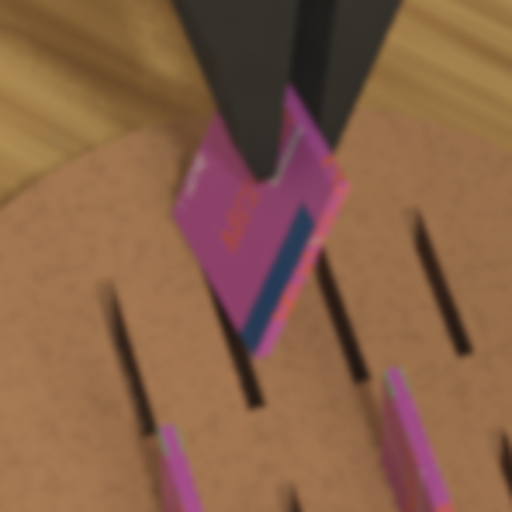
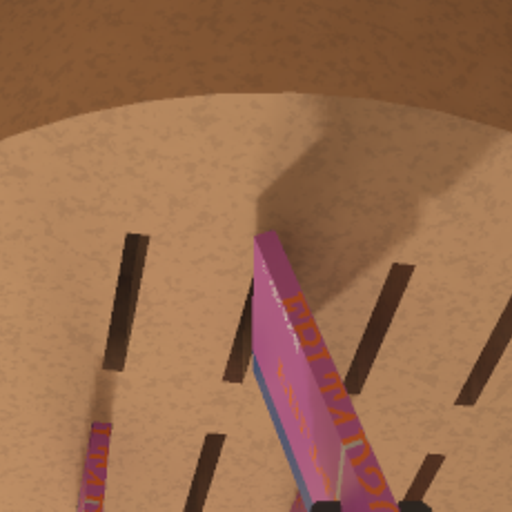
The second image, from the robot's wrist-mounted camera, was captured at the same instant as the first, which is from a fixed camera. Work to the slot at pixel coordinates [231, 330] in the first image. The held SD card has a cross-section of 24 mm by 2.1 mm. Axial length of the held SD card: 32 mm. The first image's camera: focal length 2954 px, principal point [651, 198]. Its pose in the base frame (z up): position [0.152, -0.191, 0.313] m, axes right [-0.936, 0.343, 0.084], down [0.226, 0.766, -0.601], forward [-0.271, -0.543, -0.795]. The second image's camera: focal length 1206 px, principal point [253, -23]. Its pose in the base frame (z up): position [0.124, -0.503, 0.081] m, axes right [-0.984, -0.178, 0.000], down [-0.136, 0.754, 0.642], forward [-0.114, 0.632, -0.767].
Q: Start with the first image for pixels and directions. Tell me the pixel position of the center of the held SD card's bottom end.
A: [219, 284]

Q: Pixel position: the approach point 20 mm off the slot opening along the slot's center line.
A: [226, 235]

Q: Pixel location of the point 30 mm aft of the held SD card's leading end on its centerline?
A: [293, 122]

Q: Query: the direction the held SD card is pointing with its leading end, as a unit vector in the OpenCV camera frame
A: [-0.39, 0.66, 0.64]

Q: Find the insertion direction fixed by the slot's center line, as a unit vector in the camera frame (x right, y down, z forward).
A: [-0.08, 0.60, 0.79]

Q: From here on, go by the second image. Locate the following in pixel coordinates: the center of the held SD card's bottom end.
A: [262, 302]

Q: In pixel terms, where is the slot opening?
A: [251, 319]

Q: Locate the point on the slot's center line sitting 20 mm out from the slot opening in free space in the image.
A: [250, 506]

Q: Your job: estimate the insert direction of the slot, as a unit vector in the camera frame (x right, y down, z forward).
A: [0.00, -0.64, 0.77]

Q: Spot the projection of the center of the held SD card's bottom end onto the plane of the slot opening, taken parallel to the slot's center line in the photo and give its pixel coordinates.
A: [262, 287]

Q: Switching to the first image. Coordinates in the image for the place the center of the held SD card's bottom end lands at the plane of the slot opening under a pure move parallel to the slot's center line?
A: [219, 293]

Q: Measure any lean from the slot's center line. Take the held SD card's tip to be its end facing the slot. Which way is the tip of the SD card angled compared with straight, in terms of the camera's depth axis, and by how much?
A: Toward the camera, 6°

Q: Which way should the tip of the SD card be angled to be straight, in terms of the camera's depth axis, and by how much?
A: Away from the camera, 6°

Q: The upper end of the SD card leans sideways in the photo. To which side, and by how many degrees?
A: Right, 19°

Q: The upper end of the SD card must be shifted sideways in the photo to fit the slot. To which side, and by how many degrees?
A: Left, 19°

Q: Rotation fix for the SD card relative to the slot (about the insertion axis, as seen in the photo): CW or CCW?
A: CW

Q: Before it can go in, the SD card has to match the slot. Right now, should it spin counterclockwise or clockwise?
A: clockwise

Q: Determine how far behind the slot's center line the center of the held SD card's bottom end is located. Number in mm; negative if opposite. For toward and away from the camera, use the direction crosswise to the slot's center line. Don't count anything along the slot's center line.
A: 5.7

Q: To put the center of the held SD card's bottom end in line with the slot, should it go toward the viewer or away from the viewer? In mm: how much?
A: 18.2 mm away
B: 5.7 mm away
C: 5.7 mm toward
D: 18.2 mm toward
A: C

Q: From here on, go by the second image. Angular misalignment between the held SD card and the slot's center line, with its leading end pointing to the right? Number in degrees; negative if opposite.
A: -20

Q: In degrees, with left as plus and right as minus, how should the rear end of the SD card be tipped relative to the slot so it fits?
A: +20°
